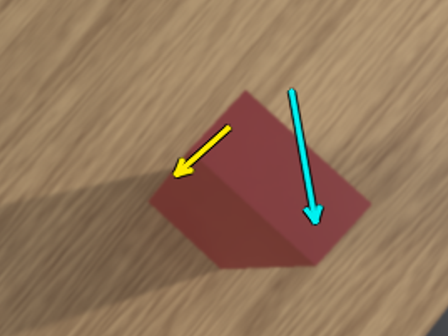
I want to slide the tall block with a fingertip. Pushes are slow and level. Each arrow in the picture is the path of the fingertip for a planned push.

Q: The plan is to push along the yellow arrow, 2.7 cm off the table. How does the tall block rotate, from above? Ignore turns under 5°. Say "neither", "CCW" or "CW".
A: CCW
